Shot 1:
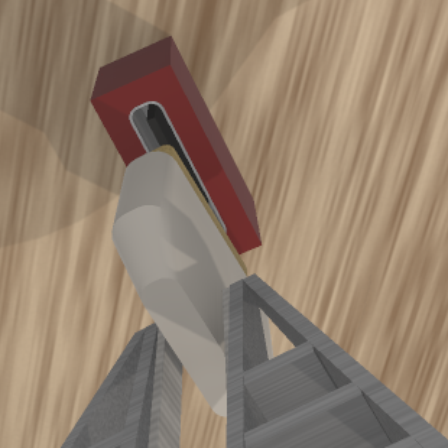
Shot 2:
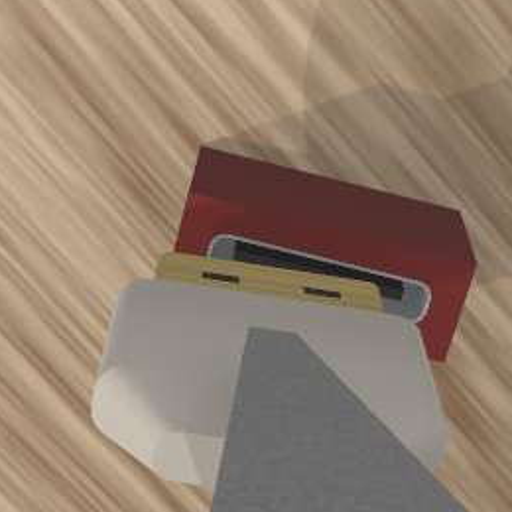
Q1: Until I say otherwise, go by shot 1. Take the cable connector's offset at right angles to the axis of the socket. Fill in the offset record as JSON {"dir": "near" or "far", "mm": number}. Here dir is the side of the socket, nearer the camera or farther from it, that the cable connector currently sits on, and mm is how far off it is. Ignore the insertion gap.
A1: {"dir": "far", "mm": 5.0}

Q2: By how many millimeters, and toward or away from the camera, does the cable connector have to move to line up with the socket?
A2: 5.0 mm toward the camera.

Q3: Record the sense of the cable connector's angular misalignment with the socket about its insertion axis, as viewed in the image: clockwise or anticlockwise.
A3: anticlockwise

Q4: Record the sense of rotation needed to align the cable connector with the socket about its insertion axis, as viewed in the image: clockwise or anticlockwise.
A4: clockwise

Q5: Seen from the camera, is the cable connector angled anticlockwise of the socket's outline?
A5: Yes

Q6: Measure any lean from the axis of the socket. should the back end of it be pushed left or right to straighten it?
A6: right

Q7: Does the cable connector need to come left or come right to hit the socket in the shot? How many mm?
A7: Left, 2.8 mm

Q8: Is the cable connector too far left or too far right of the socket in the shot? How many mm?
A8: Right, 2.8 mm

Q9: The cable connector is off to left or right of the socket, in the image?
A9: Right

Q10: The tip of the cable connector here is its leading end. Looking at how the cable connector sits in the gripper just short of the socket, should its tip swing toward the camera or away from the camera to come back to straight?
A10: Its tip should swing 2° toward the camera.

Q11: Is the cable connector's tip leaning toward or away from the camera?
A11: It's leaning away from the camera.
